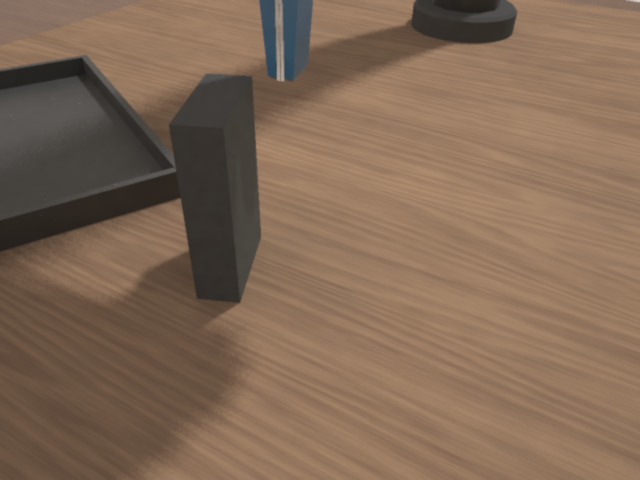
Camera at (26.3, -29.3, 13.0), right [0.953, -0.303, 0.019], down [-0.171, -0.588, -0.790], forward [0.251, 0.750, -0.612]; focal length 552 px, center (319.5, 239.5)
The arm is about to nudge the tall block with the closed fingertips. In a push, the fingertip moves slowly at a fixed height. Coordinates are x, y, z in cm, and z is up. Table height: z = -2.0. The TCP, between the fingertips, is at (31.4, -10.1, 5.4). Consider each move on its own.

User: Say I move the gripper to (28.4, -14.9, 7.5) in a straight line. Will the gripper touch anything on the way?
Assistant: No.

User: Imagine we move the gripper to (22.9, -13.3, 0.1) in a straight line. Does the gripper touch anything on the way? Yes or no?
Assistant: Yes

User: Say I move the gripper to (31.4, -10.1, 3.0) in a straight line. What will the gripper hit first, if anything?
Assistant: Nothing
